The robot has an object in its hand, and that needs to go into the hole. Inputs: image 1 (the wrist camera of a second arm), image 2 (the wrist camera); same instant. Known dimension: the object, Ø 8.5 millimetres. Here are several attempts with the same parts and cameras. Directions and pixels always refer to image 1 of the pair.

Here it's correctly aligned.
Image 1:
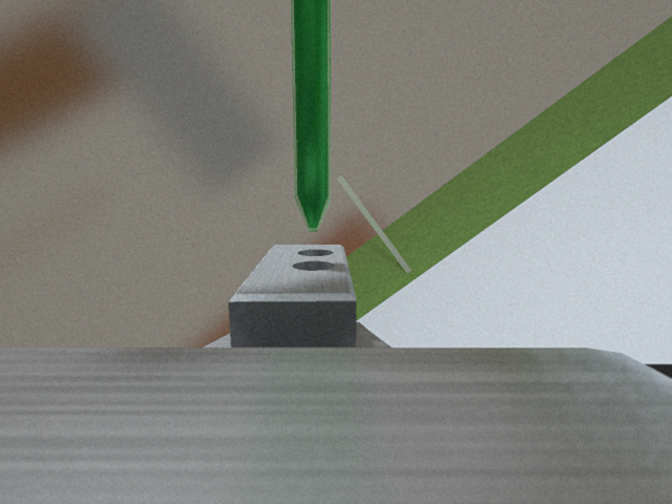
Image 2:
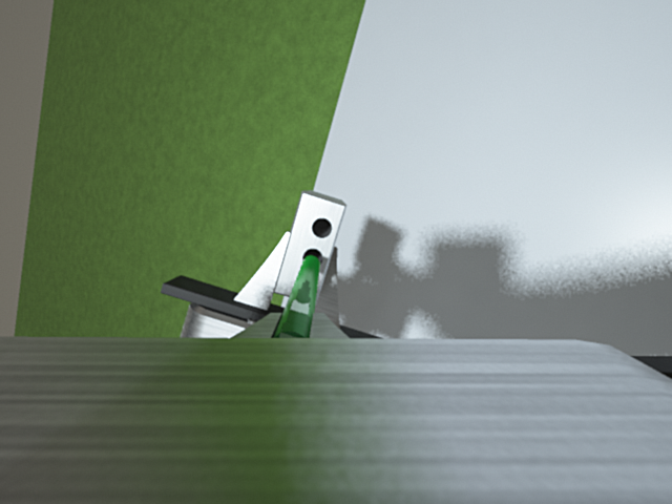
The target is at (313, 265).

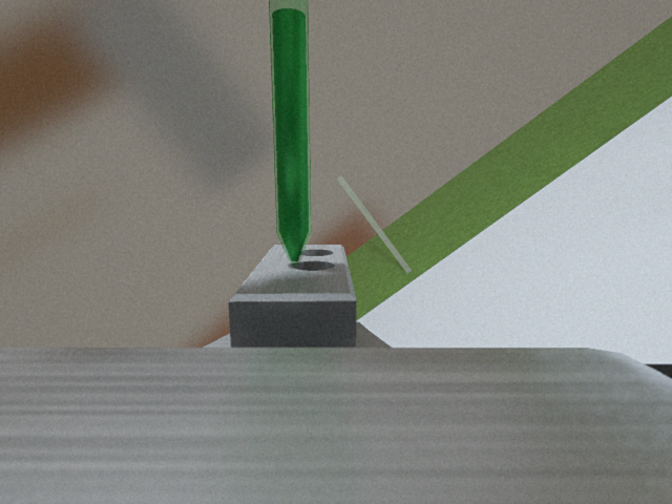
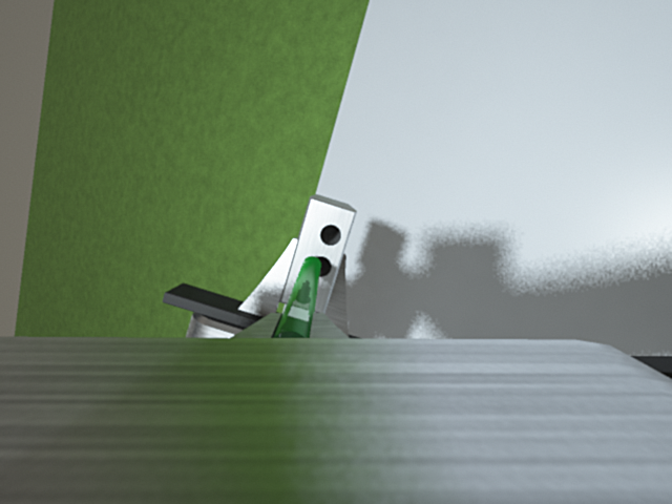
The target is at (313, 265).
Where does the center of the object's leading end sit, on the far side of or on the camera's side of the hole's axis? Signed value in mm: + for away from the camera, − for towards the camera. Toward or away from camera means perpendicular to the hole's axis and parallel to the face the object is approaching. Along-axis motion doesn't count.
1.5

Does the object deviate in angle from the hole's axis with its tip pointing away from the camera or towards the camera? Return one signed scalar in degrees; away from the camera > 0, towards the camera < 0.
0
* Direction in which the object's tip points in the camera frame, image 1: [0.00, 0.98, 0.19]

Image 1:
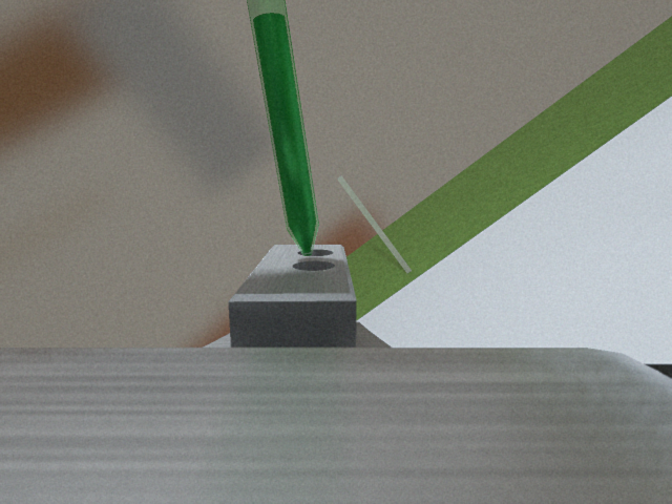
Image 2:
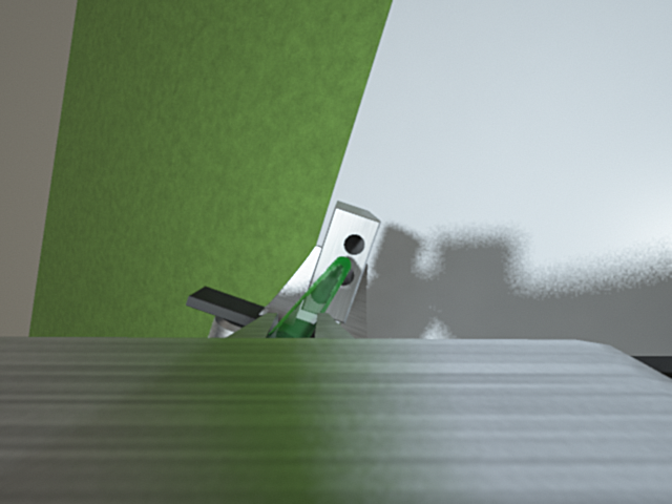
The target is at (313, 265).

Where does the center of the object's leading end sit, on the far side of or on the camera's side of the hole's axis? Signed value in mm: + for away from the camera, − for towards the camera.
7.0

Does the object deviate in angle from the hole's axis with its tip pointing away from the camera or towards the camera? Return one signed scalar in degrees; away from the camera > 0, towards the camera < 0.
2
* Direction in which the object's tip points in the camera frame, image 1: [0.14, 0.96, 0.24]

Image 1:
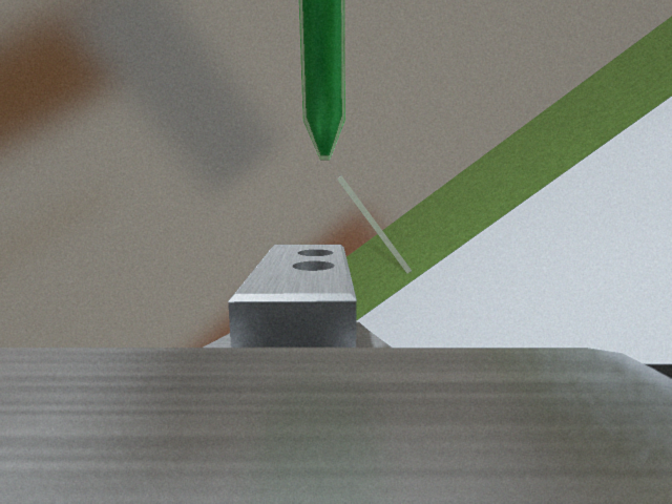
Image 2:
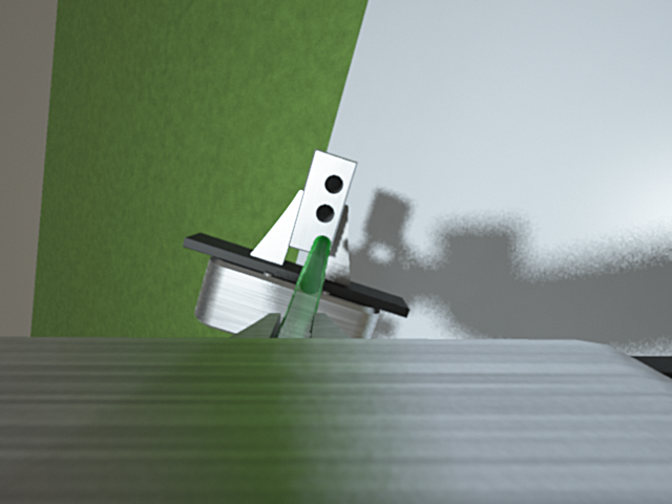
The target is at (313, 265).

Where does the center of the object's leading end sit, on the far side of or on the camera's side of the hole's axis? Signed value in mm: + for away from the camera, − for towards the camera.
-9.2

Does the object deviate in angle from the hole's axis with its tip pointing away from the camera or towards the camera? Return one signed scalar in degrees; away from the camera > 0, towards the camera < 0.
6
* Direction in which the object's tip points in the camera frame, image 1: [0.01, 0.96, 0.29]

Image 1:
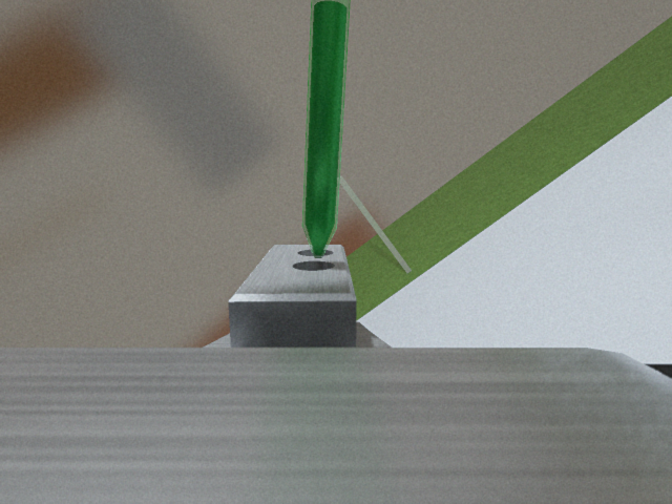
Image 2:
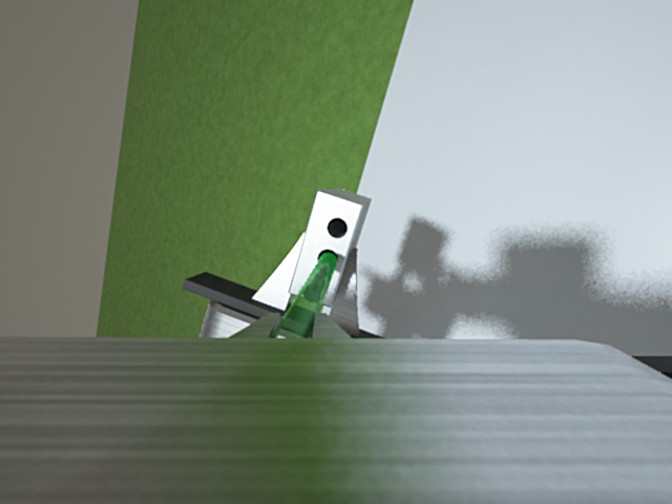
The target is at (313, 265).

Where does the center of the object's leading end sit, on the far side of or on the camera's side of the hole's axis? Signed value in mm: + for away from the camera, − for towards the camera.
1.1
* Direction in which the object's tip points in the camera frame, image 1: [-0.06, 0.98, 0.19]

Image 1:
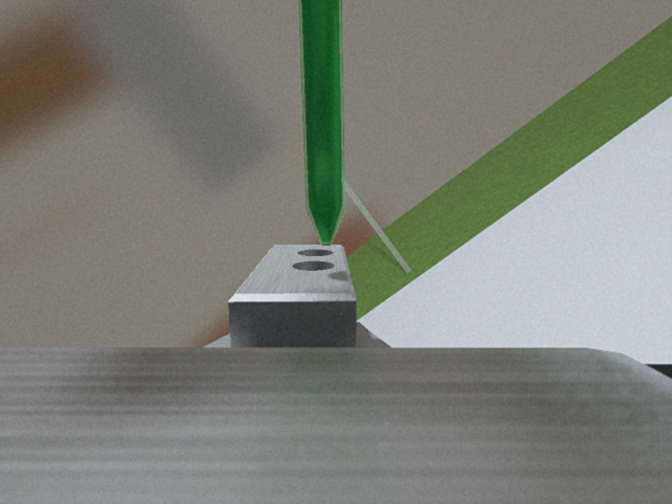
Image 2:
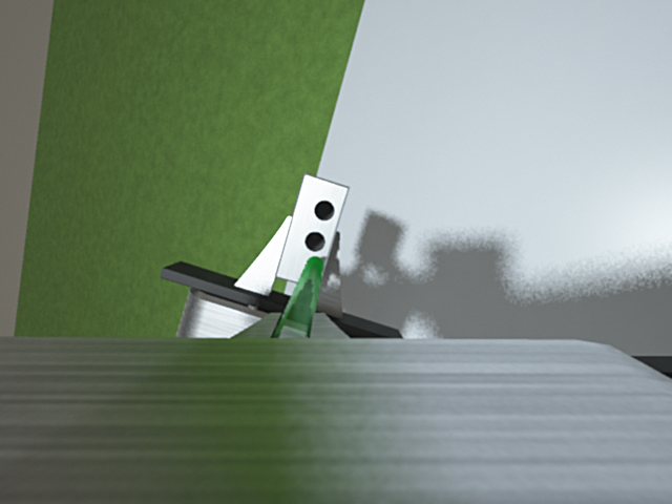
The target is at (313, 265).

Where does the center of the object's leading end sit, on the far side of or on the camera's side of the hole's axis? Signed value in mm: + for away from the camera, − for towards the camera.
-8.4

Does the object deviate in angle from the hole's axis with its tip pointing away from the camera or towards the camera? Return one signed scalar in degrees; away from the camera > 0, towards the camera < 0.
0
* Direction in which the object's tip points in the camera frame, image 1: [0.02, 0.98, 0.20]
